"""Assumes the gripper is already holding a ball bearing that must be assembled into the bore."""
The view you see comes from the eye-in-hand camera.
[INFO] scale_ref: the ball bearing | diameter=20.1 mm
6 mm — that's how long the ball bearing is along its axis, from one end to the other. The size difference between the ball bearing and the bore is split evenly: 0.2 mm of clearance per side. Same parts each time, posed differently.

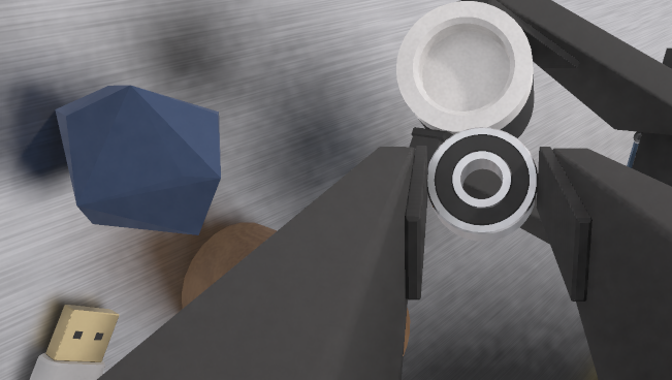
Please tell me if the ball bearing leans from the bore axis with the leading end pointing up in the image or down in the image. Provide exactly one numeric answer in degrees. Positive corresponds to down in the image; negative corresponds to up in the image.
8
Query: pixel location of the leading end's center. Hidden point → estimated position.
(482, 188)
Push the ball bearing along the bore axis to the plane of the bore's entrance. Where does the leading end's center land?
(489, 198)
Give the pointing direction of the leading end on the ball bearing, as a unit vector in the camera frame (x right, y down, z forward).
[0.11, 0.34, 0.93]

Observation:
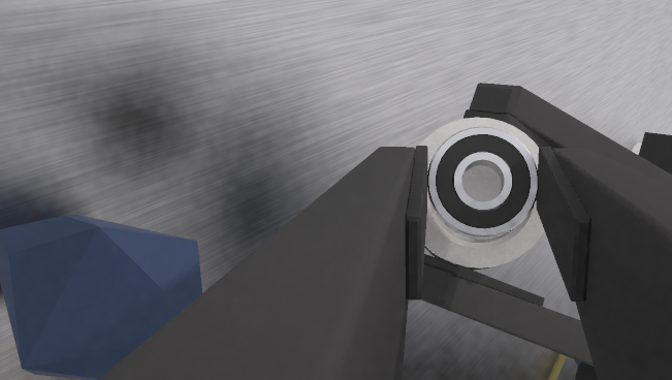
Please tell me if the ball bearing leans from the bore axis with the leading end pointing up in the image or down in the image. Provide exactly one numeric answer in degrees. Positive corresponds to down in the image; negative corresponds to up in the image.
0
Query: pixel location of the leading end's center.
(481, 185)
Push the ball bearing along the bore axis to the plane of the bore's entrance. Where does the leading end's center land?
(478, 190)
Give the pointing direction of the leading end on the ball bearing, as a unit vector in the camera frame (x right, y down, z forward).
[0.01, 0.20, 0.98]

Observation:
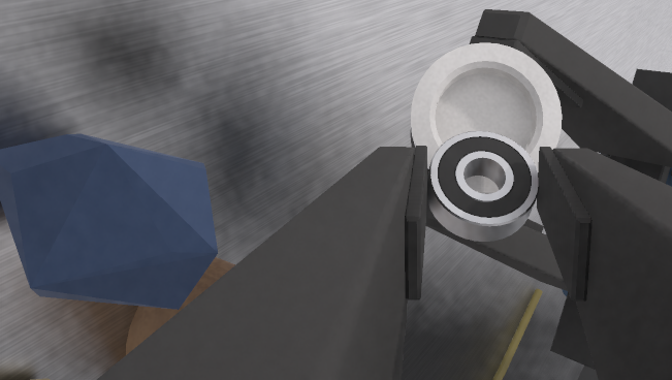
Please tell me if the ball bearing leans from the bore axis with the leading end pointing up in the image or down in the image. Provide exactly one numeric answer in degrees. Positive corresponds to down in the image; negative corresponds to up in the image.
27
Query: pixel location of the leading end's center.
(479, 192)
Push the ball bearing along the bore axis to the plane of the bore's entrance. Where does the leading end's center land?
(476, 194)
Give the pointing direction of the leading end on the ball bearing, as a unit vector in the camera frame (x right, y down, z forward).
[-0.09, 0.57, 0.82]

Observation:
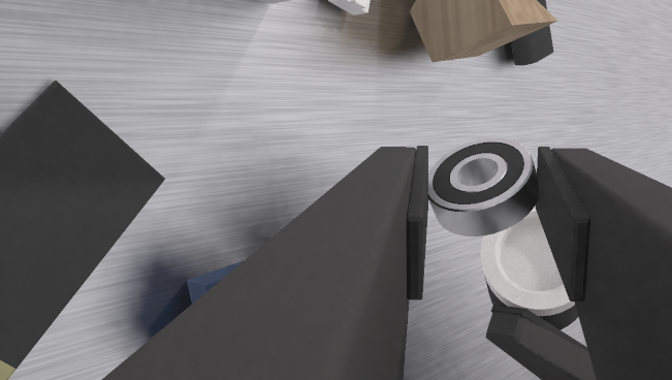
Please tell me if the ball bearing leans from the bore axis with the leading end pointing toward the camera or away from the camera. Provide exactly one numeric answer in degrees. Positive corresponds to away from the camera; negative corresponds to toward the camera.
-26
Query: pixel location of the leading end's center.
(486, 197)
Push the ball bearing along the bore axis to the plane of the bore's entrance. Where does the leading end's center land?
(501, 282)
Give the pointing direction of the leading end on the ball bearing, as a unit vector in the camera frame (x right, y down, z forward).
[0.30, 0.78, 0.55]

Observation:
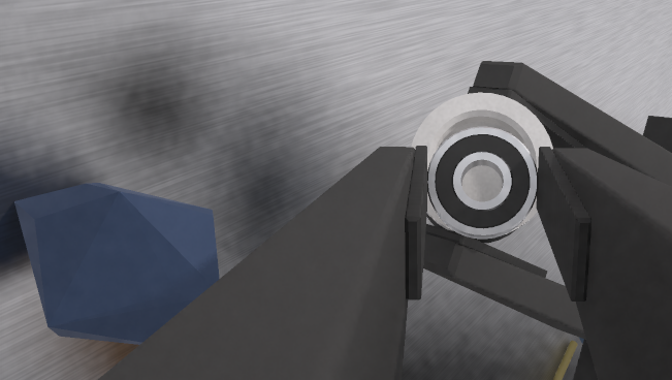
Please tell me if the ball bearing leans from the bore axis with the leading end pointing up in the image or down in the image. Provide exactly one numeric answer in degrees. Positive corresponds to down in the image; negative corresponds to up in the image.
0
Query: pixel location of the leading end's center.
(482, 185)
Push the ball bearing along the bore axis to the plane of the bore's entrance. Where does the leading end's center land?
(479, 193)
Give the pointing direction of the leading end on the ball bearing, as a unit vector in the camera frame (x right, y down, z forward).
[0.07, 0.20, 0.98]

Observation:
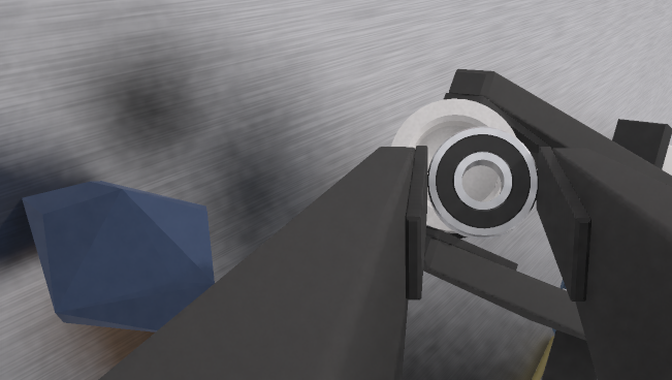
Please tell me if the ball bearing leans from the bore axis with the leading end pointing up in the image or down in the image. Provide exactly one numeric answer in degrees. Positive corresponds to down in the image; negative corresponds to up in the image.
0
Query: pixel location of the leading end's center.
(481, 185)
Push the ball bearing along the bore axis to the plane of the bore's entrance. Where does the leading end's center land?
(475, 199)
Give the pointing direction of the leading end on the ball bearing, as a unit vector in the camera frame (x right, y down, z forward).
[0.01, 0.20, 0.98]

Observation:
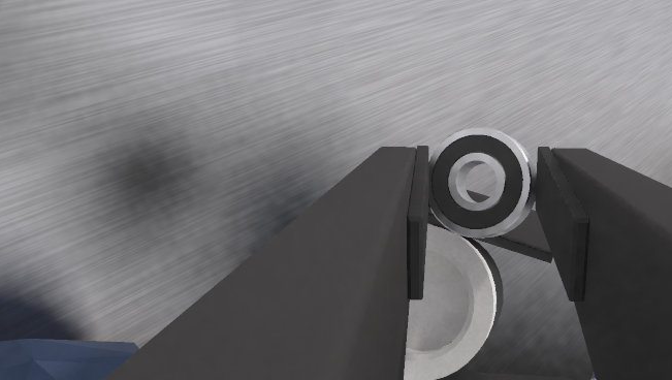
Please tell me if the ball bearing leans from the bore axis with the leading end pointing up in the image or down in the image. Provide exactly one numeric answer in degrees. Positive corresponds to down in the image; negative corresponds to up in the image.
-2
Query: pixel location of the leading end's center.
(484, 183)
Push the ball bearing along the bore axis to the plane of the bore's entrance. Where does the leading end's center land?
(488, 187)
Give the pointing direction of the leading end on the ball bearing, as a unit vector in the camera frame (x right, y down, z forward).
[0.32, 0.12, 0.94]

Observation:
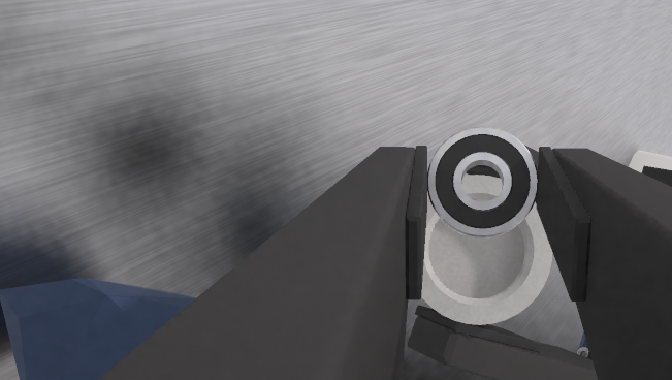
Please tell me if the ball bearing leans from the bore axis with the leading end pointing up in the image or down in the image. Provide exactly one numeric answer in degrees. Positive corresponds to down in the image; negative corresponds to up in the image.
0
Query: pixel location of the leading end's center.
(481, 185)
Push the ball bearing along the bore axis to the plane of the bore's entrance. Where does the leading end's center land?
(478, 192)
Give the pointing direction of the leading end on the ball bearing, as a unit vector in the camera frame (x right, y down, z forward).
[0.05, 0.18, 0.98]
